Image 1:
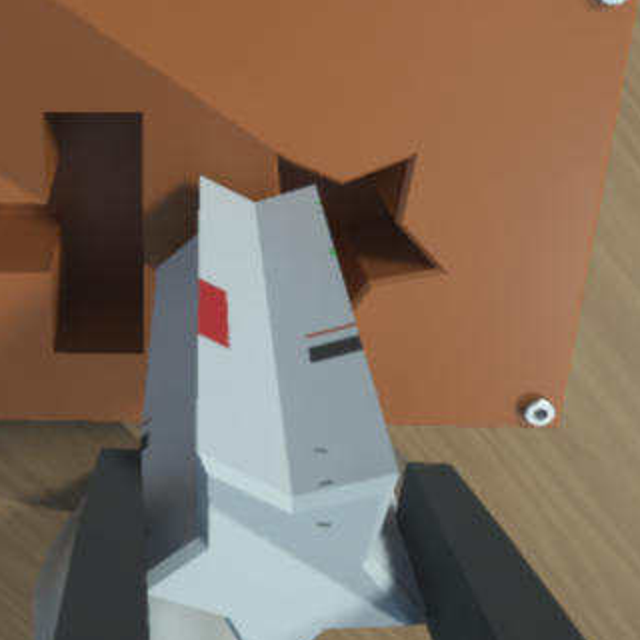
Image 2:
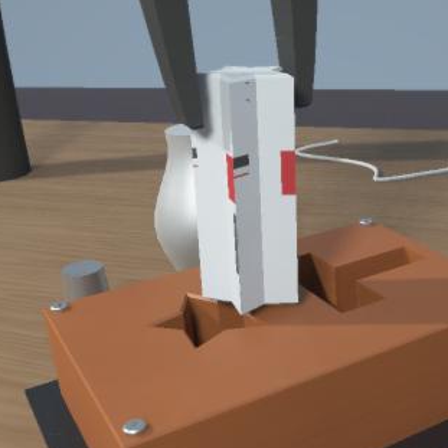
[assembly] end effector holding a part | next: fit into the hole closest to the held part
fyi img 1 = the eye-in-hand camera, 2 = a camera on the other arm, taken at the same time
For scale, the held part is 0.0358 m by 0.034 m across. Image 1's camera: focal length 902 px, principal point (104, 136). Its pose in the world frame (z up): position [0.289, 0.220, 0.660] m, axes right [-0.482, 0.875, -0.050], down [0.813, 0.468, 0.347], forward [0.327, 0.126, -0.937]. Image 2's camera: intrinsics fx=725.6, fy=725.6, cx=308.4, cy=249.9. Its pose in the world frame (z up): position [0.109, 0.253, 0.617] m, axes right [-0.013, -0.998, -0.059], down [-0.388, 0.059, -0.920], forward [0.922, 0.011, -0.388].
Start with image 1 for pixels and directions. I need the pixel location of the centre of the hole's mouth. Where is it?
(337, 240)

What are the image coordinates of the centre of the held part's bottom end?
(248, 247)

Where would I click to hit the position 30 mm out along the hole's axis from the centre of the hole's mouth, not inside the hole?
(371, 320)

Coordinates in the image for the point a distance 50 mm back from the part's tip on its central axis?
(264, 402)

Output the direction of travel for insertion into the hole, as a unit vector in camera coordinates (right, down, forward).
[0.05, -0.35, 0.94]

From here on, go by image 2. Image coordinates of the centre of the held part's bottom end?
(253, 295)

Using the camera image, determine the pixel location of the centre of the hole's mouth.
(210, 315)

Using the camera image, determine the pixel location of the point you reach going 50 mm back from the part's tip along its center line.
(247, 165)

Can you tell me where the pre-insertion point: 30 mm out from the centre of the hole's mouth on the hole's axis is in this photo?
(200, 239)

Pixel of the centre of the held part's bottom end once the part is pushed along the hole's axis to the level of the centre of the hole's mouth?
(254, 301)

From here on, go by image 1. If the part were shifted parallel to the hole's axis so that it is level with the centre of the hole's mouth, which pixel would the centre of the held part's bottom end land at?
(247, 241)

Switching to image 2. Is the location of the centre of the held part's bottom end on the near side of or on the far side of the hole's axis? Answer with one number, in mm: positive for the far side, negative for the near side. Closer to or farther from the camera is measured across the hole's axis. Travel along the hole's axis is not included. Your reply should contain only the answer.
7.2

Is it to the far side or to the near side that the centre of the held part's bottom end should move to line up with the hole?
Near side

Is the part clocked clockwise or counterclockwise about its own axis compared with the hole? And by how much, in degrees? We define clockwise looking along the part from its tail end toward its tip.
Clockwise, 3.8 degrees

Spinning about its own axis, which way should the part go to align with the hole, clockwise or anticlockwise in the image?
It should go anticlockwise.

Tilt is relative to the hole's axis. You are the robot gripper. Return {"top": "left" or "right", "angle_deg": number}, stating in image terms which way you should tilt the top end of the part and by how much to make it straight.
{"top": "left", "angle_deg": 2.8}

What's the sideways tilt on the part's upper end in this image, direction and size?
Right, 2.8°

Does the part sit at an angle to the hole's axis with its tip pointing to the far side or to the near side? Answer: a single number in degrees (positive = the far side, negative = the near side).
-1.1
